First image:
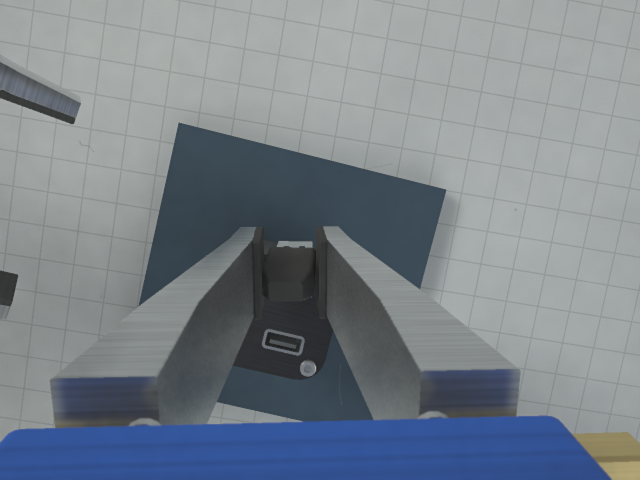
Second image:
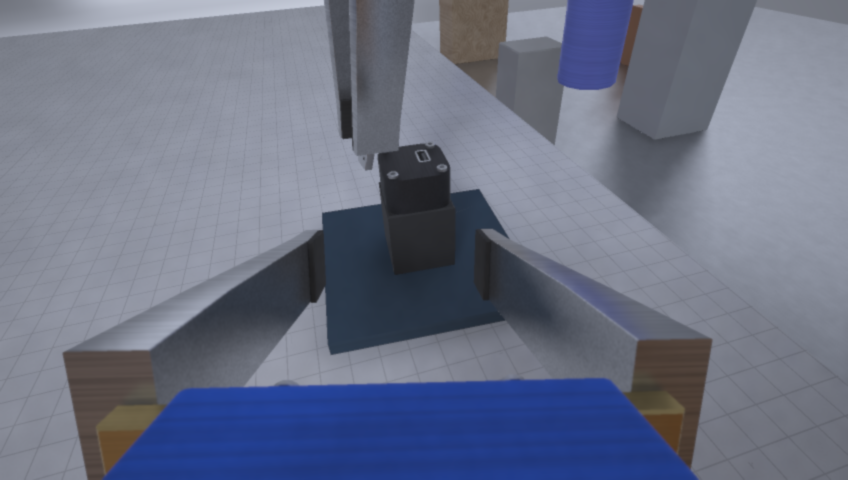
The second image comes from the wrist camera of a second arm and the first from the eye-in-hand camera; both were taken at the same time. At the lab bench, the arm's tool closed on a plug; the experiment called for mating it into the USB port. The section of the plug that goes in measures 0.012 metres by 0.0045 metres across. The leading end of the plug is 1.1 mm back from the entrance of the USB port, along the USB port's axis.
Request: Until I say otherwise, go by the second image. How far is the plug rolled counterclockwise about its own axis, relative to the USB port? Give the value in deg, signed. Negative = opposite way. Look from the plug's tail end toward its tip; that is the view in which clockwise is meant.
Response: 14
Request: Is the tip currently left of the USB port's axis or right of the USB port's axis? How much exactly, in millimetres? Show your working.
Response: Tip at (364, 165), USB port at (422, 155)
Gap along the axis ≈ 1.1 mm
Pushed straight in, it lands at (364, 166)
Its miss has a component of 58.4 px left
Scale that way ≈ 1.74 px/mm
Offset = 58.4 / 1.74 = 33.6 mm
=> left, 33.6 mm
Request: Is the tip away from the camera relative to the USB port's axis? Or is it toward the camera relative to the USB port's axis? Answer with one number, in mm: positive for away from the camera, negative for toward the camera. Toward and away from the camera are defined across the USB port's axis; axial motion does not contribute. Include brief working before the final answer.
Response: The second image: tip at (364, 165), USB port at (422, 155)
The first image: tip at (295, 247), USB port at (283, 342)
Let g be the gap along the axis, d the offset away from the second image's camera, and s the offset to the right in the second image
s ≈ -33.6 mm
In the second image it looks -3.6 mm out along the axis: 0.89 g + 0.45 d + 0.03 s = -3.6
In the first image it looks 0.3 mm across the axis (right is positive): 0.97 d - 0.23 s = 0.3
Solving: g = 1.0 mm, d = -7.7 mm
=> -7.7
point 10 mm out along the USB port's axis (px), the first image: (282, 350)
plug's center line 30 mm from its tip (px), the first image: (287, 284)
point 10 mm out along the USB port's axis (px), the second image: (421, 139)
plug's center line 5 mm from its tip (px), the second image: (365, 157)
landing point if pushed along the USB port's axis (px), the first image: (295, 246)
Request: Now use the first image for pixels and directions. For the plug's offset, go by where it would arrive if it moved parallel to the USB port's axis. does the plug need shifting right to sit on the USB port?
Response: no
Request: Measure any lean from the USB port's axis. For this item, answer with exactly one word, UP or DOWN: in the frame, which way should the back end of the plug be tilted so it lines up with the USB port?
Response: UP
